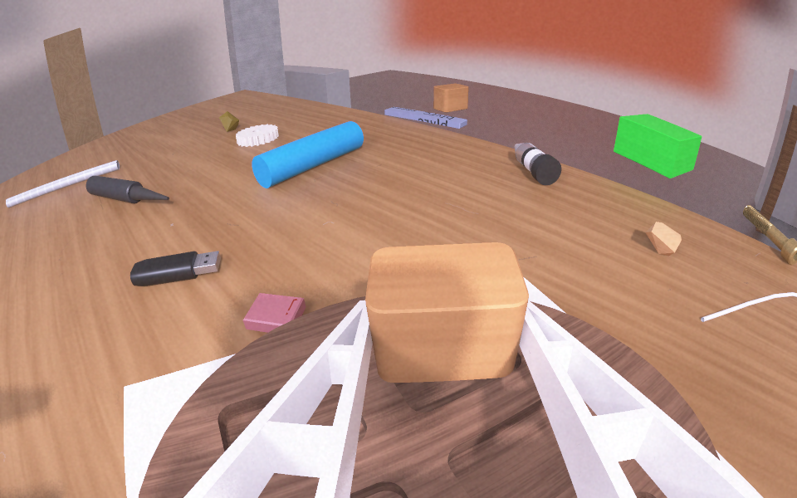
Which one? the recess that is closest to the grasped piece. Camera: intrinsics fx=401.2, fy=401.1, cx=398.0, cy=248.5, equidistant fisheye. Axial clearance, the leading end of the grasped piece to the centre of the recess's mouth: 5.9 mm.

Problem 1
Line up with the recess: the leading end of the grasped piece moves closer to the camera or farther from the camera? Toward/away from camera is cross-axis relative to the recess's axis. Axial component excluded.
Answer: farther
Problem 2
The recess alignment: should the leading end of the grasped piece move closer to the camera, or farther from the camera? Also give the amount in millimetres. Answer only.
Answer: 0.7 mm farther
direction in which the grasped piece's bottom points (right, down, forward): [0.07, 0.81, 0.58]
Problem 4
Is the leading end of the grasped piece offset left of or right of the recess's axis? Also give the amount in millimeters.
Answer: 2.5 mm left
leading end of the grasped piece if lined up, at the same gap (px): (454, 345)
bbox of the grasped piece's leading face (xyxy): [378, 314, 514, 382]
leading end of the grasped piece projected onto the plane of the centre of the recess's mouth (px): (443, 360)
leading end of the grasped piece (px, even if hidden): (444, 346)
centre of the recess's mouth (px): (452, 359)
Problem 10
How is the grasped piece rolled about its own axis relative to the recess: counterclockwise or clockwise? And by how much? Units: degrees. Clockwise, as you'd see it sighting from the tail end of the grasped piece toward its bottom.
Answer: 28 degrees clockwise
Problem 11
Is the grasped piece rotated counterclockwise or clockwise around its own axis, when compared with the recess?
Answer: clockwise
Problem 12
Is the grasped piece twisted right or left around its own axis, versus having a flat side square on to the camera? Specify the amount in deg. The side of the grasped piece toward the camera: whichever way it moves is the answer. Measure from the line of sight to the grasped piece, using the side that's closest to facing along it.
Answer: 4 degrees right
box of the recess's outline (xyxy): [376, 313, 528, 417]
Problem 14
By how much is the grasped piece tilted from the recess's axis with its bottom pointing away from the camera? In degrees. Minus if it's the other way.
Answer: 2
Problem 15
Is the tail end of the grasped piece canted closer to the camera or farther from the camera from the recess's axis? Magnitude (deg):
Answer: 2 degrees closer
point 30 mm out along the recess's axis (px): (461, 275)
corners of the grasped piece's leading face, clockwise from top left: (383, 319), (500, 314), (514, 376), (378, 382)
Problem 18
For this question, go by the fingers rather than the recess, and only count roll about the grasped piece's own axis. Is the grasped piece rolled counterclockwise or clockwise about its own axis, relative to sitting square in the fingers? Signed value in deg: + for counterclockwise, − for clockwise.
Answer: 0
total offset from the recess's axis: 2.6 mm
